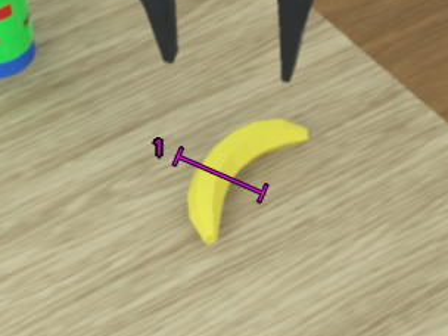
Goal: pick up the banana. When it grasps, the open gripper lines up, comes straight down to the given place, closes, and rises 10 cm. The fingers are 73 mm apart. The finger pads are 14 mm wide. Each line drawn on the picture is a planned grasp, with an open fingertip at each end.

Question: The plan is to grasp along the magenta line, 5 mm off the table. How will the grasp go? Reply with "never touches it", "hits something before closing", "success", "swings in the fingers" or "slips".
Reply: success
